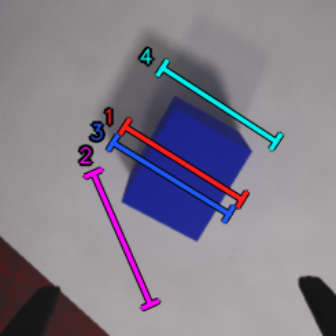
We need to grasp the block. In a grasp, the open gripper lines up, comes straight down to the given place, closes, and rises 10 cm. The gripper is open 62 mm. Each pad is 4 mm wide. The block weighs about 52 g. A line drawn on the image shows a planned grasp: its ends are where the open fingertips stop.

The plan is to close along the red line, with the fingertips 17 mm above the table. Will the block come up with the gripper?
Yes
